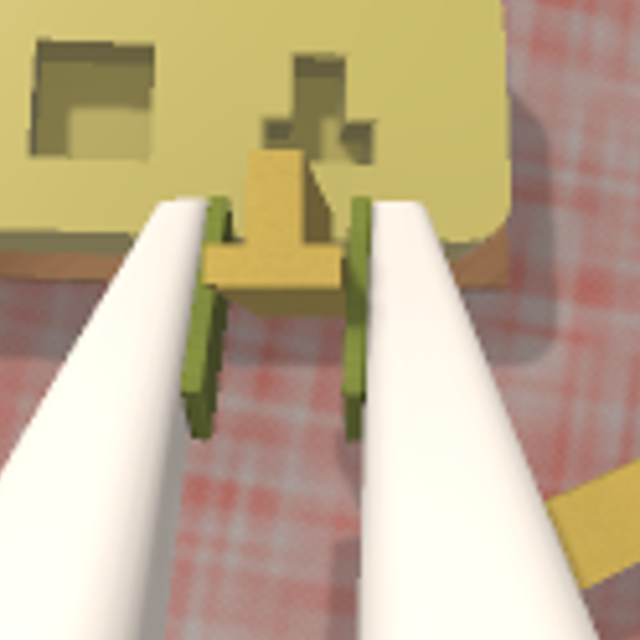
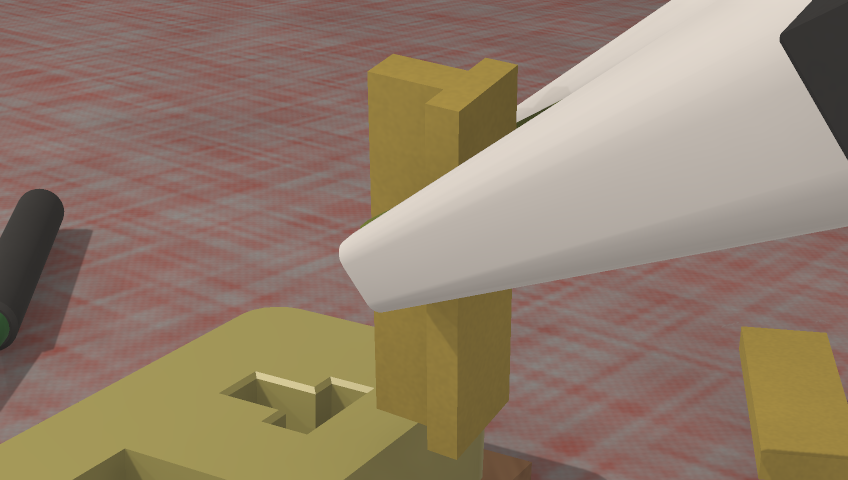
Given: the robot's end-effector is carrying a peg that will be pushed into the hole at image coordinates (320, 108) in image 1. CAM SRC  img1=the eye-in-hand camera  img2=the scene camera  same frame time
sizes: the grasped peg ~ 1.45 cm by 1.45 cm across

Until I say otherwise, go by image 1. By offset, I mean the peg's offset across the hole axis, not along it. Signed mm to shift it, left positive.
-1.2 mm
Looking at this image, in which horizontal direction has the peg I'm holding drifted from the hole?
To the left.
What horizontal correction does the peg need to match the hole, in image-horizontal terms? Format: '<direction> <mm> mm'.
right 1.2 mm
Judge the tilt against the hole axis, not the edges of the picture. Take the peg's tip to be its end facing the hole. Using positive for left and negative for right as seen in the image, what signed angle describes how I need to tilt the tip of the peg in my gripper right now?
11°
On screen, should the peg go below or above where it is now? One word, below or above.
above
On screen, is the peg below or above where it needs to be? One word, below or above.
below
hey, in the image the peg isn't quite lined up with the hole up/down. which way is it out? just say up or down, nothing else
down
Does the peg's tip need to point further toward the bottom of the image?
Yes
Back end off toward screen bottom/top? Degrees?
Toward screen bottom, 4°
